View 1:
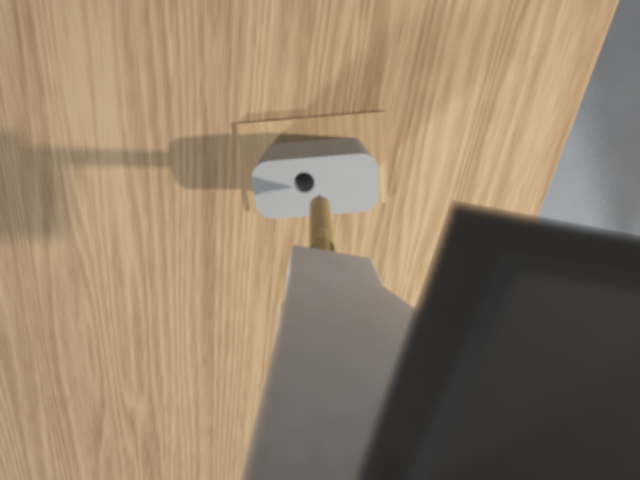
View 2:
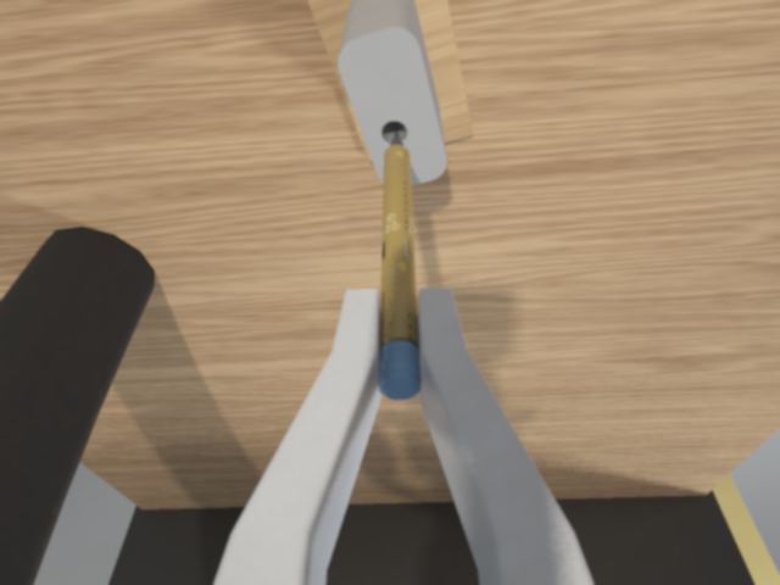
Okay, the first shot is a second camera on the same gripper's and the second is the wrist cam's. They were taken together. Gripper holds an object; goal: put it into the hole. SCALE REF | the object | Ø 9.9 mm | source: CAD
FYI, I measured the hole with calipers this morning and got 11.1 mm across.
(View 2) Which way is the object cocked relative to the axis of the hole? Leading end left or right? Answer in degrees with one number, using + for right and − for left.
0.0
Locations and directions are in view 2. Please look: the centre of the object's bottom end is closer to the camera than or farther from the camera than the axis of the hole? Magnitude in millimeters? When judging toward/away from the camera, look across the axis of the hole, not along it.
closer, 8 mm
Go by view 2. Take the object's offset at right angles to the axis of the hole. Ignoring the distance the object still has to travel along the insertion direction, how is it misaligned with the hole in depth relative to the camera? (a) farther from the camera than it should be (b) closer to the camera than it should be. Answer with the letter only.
b
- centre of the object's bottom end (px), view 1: (319, 195)
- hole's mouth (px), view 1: (303, 182)
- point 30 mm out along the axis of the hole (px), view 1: (302, 199)
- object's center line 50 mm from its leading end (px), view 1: (321, 231)
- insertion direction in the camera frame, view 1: [-0.02, -0.40, 0.92]
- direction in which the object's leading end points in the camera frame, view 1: [-0.02, -0.40, 0.92]
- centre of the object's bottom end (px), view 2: (396, 132)
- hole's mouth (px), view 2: (393, 133)
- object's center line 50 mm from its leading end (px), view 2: (397, 208)
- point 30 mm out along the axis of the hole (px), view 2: (394, 172)
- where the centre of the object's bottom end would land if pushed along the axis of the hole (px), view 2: (396, 115)
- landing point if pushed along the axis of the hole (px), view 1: (318, 187)
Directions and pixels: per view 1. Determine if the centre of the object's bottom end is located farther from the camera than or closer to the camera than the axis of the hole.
farther
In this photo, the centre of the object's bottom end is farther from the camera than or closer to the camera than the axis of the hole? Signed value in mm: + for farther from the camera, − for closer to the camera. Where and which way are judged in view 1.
3
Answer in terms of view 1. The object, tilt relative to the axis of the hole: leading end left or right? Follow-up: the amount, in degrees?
0.0°
